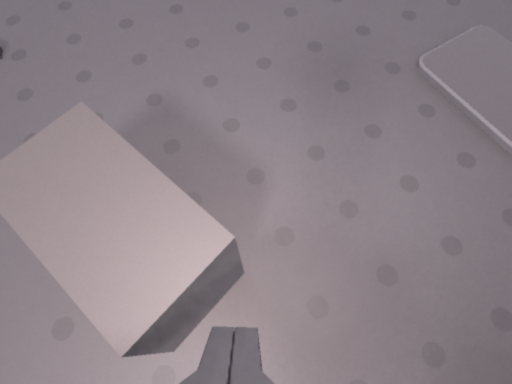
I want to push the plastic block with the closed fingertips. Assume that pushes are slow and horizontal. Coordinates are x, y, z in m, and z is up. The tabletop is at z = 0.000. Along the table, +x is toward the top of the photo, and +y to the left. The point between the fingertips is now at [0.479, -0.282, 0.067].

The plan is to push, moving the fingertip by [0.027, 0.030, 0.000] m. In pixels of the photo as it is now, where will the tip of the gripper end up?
[162, 272]

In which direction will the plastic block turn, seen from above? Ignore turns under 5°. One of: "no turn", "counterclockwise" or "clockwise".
no turn

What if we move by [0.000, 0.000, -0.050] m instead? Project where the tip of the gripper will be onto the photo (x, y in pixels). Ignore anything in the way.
[242, 345]

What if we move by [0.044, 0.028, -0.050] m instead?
[195, 259]

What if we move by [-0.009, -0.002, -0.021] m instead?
[242, 369]
